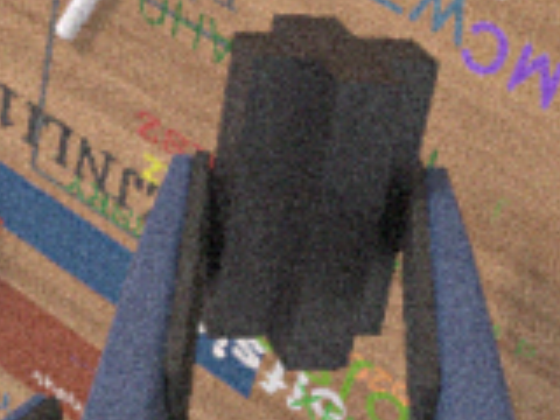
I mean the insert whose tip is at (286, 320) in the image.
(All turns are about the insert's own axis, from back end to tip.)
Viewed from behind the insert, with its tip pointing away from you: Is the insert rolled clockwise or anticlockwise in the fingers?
Anticlockwise
